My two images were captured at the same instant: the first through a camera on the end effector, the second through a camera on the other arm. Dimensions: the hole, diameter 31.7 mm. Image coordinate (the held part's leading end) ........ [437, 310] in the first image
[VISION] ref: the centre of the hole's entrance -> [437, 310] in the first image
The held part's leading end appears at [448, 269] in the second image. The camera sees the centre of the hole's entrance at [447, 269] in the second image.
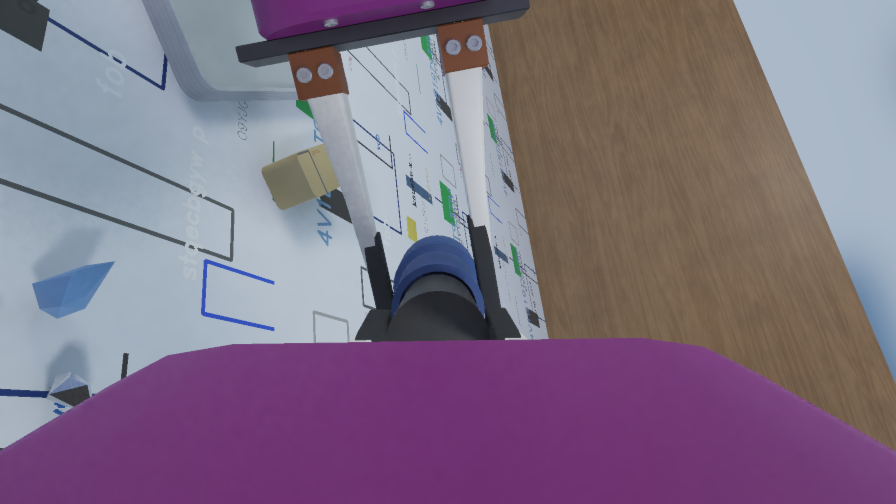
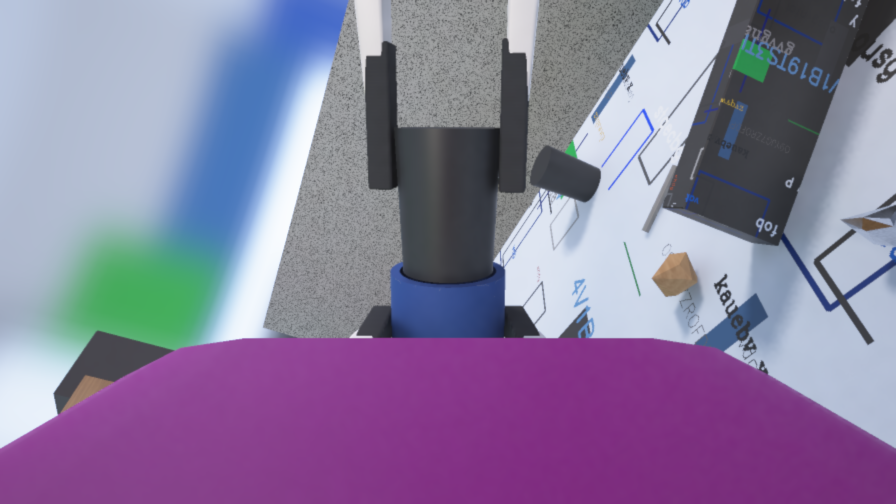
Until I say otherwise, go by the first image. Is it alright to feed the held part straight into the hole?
Yes. It's lined up and straight, so guide it straight in.
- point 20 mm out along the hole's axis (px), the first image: [438, 322]
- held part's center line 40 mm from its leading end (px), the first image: [438, 337]
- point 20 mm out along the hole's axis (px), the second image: [447, 209]
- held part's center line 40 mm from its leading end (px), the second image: [448, 145]
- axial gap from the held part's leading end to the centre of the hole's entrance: 0 mm
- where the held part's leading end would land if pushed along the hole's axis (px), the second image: [448, 269]
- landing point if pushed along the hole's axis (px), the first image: [437, 310]
